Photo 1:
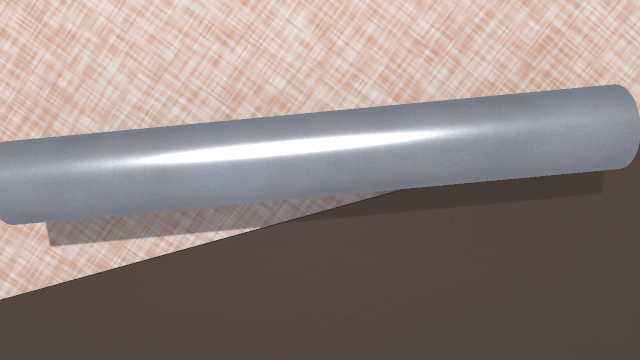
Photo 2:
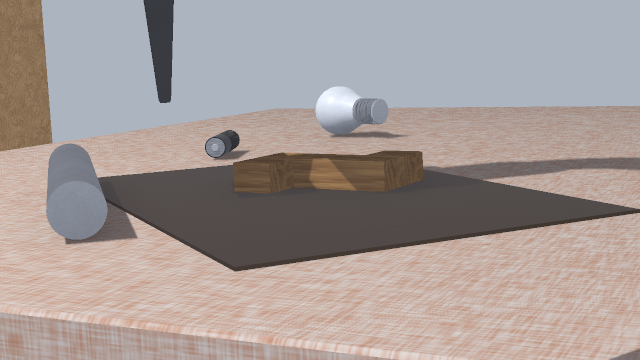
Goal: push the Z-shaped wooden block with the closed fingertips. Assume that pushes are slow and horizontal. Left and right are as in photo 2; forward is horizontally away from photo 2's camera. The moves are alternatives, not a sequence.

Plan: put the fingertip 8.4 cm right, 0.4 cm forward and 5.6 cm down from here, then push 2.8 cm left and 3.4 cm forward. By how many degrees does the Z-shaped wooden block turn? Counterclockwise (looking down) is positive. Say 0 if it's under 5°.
-24

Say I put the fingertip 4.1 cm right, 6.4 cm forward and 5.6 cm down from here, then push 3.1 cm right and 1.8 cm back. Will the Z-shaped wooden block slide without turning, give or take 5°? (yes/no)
yes

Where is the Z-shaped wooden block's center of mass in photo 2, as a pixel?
(329, 171)

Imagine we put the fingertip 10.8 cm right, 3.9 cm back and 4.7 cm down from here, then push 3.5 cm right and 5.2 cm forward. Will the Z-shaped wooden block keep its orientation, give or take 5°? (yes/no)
no

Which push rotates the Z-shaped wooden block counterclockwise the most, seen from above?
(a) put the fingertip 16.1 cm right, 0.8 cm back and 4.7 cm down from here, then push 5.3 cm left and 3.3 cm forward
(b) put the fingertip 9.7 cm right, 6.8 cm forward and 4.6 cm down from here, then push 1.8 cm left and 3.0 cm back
(b)

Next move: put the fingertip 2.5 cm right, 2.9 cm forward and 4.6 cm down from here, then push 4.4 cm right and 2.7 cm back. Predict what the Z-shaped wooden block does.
It slides, and turns counterclockwise by about 25° (seen from above).

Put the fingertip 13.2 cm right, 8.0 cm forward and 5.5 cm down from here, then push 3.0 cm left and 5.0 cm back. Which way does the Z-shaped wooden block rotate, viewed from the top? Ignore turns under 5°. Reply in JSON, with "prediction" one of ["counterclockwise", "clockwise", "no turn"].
{"prediction": "no turn"}

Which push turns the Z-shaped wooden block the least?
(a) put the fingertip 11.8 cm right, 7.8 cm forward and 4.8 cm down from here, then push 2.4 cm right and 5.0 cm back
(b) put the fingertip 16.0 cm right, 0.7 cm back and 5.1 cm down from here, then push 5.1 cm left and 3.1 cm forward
(b)

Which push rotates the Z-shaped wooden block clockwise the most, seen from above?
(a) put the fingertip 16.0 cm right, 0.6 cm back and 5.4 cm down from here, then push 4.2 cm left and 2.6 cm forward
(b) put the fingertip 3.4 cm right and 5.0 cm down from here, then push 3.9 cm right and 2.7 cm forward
(b)

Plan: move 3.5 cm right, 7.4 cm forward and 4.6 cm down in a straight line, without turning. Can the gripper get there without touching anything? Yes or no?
Yes

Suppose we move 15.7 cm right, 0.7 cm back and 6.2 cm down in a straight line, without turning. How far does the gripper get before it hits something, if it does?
About 12.7 cm
